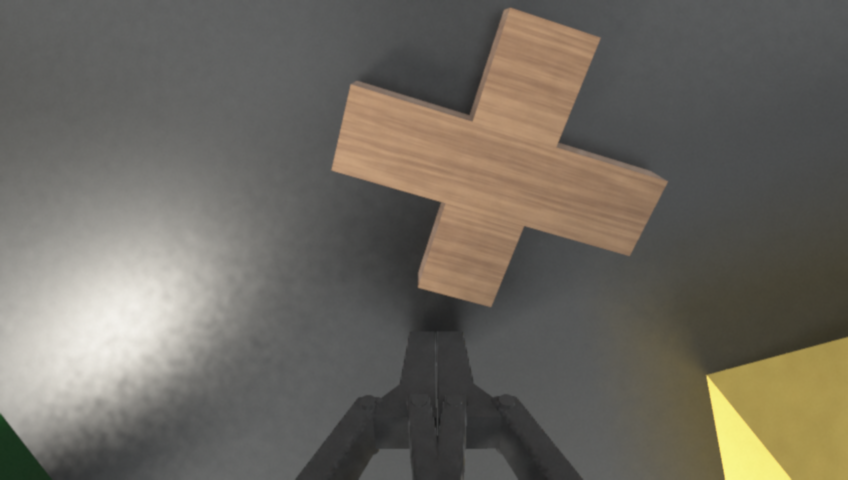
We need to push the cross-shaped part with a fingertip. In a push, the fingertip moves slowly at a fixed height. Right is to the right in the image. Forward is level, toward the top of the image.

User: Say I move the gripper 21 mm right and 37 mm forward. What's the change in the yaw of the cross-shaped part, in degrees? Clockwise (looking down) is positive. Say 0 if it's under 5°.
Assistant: -16

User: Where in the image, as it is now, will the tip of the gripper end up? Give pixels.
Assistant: (500, 255)

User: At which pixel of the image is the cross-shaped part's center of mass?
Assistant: (497, 170)

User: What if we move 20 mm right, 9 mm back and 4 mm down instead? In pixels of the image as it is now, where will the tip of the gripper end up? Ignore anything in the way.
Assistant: (489, 358)
